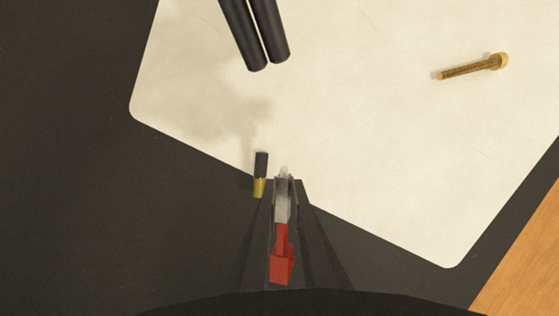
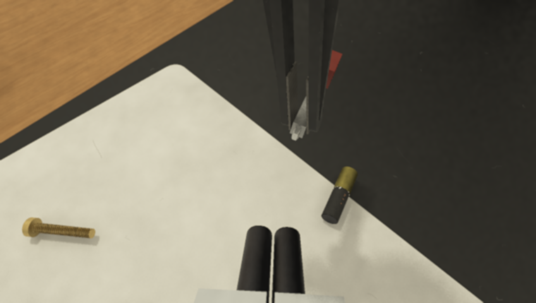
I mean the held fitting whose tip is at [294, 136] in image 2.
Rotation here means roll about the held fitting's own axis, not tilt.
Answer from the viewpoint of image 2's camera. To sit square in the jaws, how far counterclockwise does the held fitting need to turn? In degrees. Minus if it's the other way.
14

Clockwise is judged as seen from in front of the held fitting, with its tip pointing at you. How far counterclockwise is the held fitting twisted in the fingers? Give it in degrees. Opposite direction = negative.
-14
